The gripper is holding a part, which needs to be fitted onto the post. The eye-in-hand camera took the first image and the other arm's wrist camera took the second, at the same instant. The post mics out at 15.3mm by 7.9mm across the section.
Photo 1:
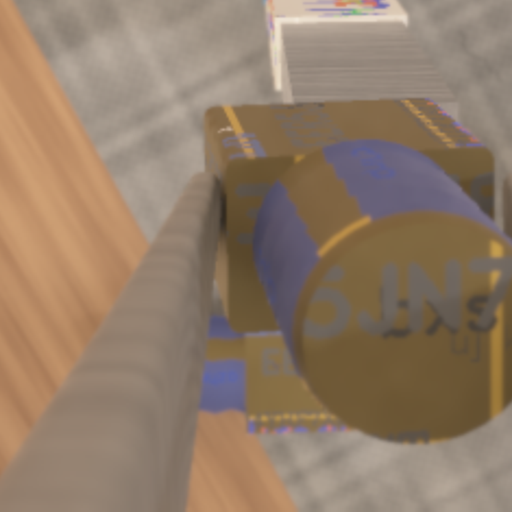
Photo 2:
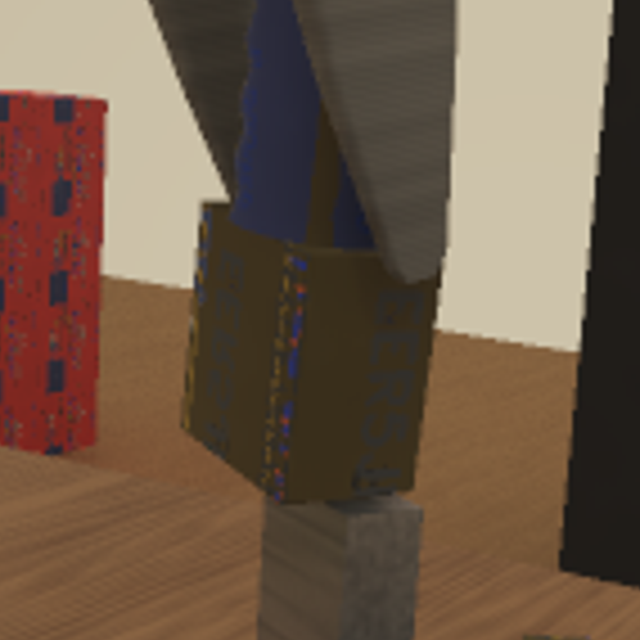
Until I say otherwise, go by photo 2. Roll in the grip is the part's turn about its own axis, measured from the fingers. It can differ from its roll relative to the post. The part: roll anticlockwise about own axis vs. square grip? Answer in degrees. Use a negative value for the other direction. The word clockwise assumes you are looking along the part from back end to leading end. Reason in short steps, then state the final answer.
Across its leading end, its midline runs from (225, 465) to (358, 454)
Square in the fingers, that would run from (225, 465) to (358, 454)
So it's rolled about 0°
Answer: 0
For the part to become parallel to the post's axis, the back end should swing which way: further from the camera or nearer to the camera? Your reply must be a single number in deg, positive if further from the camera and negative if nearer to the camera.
5
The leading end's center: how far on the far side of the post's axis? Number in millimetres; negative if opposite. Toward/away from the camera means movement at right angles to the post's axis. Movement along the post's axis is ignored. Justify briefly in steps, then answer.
Photo 2: leading end at (294, 459), post at (342, 489)
Photo 1: leading end at (321, 176), post at (377, 146)
Let g be the gap along the axis, d the offset away from photo 2's camera, and s the offset to the right in photo 2
s ≈ -4.7 mm
In photo 2 it looks 2.6 mm out along the axis: 0.96 g + 0.27 d = 2.6
In photo 1 it looks 0.8 mm out along the axis: 0.22 g - 0.75 d - 0.63 s = 0.8
Solving: g = 1.8 mm, d = 3.4 mm
Answer: 3.4
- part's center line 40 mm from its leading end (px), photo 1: (406, 307)
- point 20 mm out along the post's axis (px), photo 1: (396, 198)
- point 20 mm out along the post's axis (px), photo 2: (357, 275)
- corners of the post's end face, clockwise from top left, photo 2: (265, 472), (338, 466), (423, 507), (347, 516)
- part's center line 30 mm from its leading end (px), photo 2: (329, 141)
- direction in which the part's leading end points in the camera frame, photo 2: [-0.15, 0.95, 0.27]
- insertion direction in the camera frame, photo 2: [-0.09, 0.98, 0.20]
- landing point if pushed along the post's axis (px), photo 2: (292, 477)
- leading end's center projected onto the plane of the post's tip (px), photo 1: (320, 172)
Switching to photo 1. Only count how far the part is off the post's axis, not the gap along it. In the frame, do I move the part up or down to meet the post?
up
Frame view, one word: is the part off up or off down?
down
